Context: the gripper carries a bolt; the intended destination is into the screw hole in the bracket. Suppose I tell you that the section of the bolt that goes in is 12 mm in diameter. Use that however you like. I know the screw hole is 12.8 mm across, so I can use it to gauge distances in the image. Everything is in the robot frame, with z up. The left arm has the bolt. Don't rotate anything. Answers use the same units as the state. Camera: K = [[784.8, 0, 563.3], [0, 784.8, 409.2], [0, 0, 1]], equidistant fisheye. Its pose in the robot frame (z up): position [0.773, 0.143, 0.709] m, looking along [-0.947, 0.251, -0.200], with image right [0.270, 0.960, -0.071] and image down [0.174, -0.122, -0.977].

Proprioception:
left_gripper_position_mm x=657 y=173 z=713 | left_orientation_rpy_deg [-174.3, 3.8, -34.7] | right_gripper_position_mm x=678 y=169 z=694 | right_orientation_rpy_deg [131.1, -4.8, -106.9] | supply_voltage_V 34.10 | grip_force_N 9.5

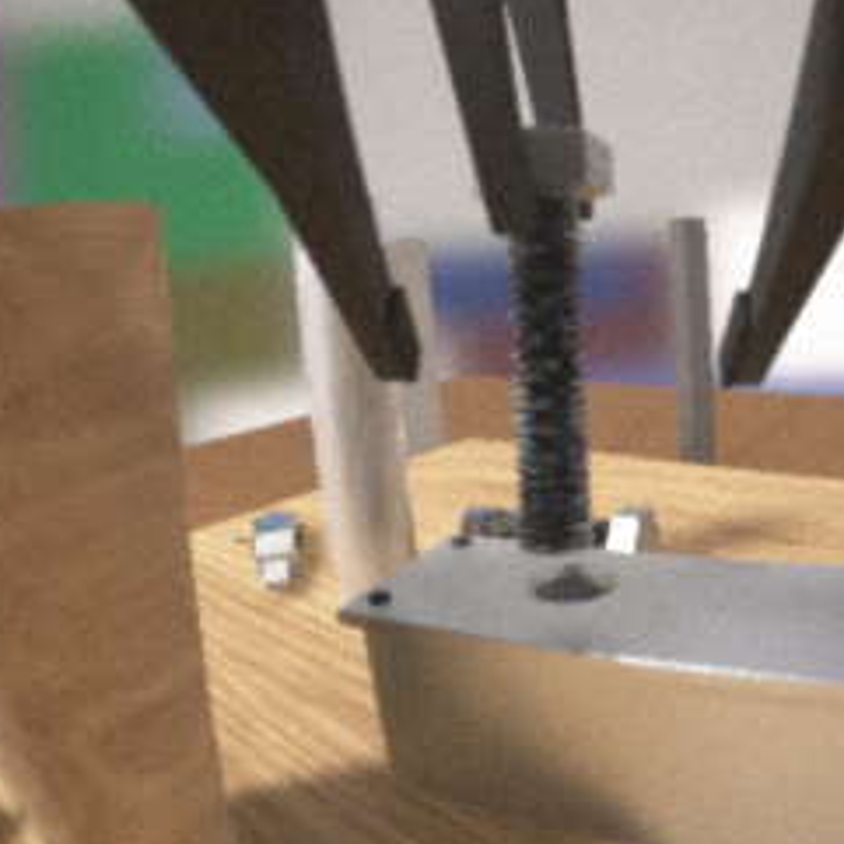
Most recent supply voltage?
34.10 V
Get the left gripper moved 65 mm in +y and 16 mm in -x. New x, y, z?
x=641 y=238 z=713
